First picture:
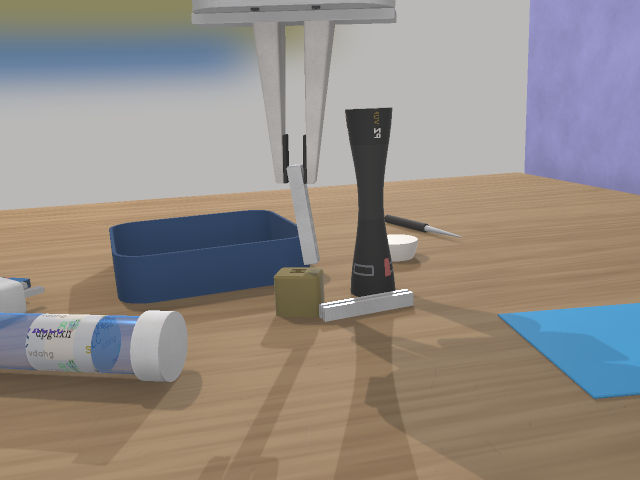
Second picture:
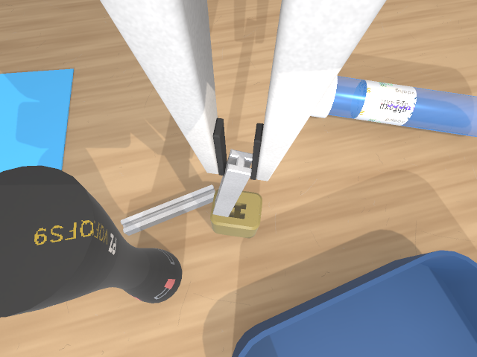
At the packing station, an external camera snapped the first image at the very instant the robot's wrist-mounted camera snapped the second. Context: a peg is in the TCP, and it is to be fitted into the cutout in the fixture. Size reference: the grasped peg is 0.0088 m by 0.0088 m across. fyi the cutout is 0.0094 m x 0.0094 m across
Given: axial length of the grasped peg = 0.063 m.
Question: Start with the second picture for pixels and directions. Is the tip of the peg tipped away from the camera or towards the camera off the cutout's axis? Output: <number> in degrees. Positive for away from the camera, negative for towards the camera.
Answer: 1
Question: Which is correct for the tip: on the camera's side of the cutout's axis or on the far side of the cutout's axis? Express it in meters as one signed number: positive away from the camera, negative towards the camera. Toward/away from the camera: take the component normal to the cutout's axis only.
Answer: -0.001
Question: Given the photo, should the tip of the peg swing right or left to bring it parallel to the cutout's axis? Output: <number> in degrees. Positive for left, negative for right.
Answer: -7
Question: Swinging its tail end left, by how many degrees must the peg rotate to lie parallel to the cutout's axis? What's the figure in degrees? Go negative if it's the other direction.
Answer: 7
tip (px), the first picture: (312, 262)
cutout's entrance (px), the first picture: (298, 271)
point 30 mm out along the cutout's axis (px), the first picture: (295, 225)
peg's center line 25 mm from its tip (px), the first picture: (305, 224)
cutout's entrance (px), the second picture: (237, 210)
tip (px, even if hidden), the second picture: (221, 208)
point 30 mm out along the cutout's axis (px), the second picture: (239, 192)
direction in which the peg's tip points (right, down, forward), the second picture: [-0.17, 0.37, 0.91]
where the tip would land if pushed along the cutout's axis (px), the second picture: (221, 210)
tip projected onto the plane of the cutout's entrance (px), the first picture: (312, 270)
